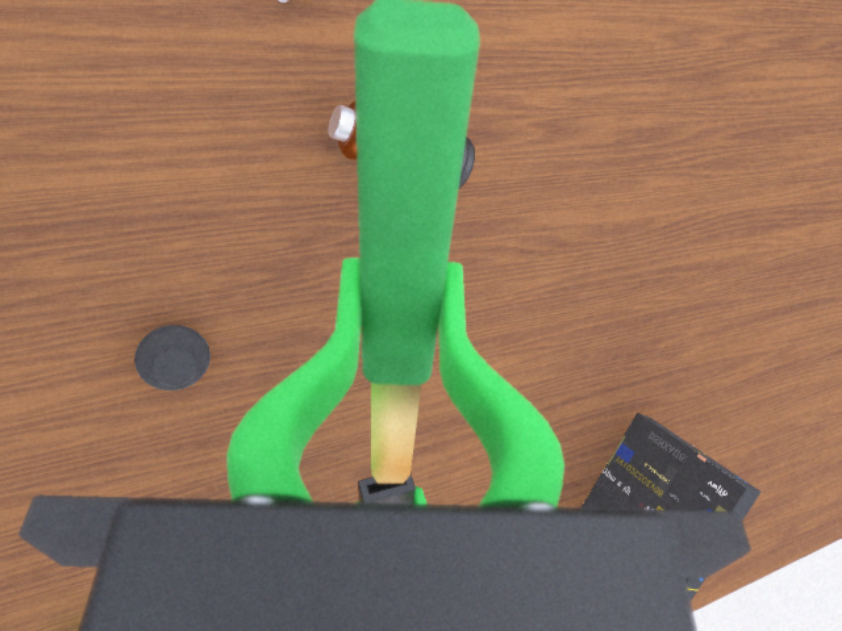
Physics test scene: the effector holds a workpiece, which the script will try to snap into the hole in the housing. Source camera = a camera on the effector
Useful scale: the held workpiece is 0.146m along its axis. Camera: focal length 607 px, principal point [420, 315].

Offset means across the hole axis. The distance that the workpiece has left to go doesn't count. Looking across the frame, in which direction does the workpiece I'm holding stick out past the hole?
To the right.

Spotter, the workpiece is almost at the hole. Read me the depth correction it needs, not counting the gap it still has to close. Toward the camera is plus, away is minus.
-3 mm

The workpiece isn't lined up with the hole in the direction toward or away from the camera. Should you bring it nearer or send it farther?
Farther

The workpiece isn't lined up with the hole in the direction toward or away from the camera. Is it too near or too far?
Too near

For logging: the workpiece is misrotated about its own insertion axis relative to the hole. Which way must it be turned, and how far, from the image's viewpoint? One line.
counterclockwise 17.4 degrees

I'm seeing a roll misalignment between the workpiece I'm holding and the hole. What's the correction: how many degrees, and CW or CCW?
17.4° CCW
